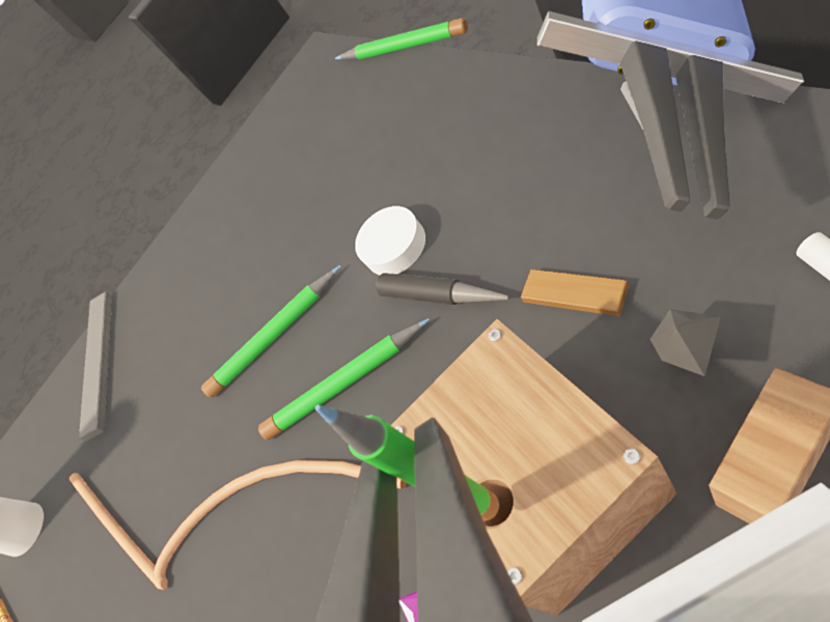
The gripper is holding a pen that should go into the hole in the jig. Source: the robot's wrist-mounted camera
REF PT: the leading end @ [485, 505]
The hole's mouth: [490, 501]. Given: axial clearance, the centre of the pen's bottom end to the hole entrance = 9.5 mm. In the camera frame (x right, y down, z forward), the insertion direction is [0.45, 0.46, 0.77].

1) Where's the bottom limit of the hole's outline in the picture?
[491, 525]

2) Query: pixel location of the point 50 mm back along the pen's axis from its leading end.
[431, 474]

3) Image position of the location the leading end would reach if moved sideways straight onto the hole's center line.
[480, 495]

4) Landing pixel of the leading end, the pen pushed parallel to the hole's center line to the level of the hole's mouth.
[495, 511]

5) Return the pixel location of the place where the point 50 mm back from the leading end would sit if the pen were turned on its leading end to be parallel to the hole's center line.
[420, 465]

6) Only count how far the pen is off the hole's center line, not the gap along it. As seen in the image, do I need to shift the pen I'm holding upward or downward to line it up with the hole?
upward

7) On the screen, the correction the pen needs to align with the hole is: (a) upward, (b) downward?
(a) upward

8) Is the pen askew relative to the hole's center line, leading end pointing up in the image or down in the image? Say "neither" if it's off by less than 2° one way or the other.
Up

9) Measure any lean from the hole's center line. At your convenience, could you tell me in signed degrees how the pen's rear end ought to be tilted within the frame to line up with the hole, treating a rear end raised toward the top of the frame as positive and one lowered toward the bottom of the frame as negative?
+3°

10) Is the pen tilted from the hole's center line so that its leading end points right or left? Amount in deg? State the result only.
Left, 4°

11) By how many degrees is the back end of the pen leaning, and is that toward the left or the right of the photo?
4°, toward the right.
